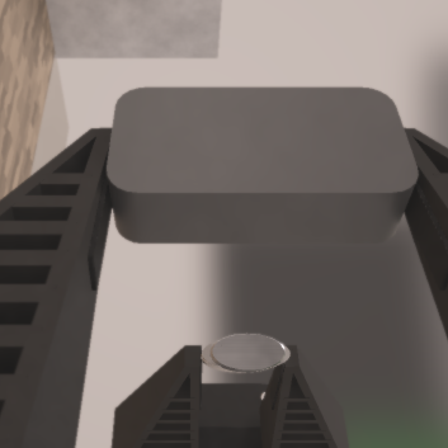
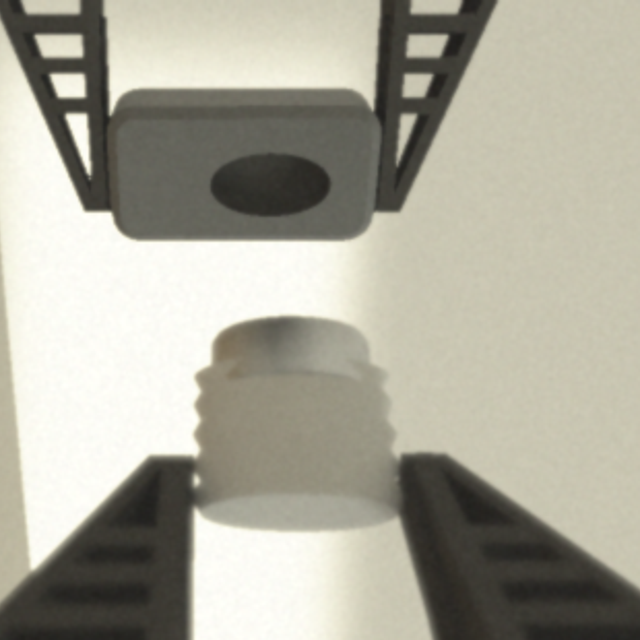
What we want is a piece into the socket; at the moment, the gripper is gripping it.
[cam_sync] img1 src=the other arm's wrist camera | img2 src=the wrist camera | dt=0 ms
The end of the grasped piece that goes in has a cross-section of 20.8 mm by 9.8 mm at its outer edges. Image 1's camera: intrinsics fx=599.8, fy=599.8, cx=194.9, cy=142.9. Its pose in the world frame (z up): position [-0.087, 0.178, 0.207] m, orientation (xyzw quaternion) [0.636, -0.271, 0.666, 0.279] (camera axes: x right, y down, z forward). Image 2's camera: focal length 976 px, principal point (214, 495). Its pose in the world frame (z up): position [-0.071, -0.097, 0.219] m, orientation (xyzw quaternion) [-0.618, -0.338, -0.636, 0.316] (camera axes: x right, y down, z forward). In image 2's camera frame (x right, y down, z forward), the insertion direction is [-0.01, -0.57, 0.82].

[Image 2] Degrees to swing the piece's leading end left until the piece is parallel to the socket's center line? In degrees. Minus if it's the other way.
5
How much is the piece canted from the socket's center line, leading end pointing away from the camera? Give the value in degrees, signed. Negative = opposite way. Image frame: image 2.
-21
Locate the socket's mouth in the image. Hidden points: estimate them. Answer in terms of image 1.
(278, 189)
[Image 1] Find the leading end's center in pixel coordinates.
(248, 351)
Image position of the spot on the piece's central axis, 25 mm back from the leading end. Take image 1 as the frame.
(240, 357)
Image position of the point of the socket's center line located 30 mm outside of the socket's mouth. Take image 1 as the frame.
(265, 273)
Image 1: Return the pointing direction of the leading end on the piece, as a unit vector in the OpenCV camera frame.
[0.01, -0.39, -0.92]
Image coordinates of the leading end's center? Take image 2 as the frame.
(289, 340)
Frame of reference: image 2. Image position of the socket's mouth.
(270, 185)
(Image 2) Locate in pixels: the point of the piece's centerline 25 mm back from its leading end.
(297, 497)
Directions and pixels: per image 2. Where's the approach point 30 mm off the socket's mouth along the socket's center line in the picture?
(281, 242)
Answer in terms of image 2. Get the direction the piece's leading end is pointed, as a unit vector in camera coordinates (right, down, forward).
[0.00, -0.83, 0.56]
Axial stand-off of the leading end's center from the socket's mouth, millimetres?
68.4 mm
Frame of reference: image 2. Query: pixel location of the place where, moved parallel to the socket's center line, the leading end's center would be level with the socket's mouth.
(262, 180)
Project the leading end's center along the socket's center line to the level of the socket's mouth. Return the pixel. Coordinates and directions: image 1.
(270, 192)
